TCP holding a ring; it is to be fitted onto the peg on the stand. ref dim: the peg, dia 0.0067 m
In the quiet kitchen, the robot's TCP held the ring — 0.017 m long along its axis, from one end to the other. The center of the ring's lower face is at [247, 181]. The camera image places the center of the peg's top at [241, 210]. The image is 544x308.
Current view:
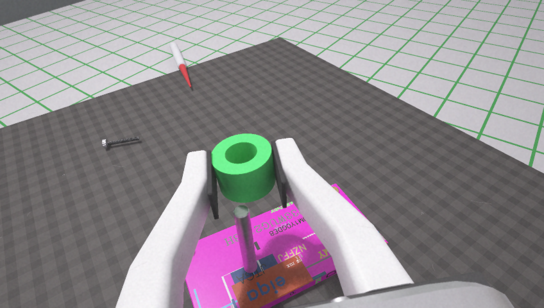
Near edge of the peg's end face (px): [241, 216]
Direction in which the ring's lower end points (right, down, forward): [0.11, 0.75, 0.65]
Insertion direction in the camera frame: [0.04, 0.75, 0.66]
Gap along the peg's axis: 2 mm
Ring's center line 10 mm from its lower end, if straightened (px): [245, 164]
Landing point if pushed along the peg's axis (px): [248, 184]

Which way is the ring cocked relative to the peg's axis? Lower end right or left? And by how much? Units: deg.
3.9° right

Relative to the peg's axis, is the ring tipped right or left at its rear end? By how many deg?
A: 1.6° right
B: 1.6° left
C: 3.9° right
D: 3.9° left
D

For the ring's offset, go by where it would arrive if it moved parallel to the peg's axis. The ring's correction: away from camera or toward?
Toward the camera.

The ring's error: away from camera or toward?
Away from the camera.
